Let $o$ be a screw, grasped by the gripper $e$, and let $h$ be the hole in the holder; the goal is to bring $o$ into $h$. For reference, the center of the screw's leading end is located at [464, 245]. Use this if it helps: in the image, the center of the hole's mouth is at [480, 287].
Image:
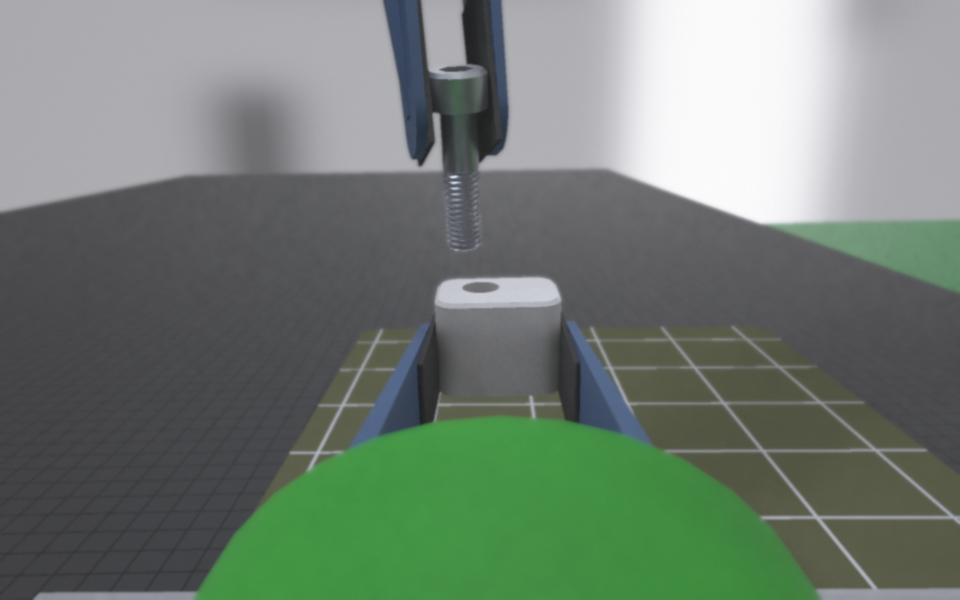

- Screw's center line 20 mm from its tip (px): [460, 159]
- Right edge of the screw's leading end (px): [481, 245]
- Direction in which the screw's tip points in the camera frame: [0.03, 0.87, 0.49]
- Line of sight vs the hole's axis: 73°
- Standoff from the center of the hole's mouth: 11.7 mm
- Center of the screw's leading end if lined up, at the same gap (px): [479, 239]
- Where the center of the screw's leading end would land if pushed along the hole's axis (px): [466, 294]
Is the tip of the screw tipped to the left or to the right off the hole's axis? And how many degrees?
Right, 1°
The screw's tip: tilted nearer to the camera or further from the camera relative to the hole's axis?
Further
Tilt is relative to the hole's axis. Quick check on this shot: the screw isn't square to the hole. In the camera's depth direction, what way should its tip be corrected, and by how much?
Toward the camera, 11°
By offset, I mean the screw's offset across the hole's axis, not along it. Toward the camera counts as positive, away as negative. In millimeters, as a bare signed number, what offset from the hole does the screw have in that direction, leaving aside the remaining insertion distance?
5.5
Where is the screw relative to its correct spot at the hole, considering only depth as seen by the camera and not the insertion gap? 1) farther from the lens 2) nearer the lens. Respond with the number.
2
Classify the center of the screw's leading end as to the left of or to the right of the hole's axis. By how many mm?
Left, 3.5 mm
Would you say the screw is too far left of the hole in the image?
Yes
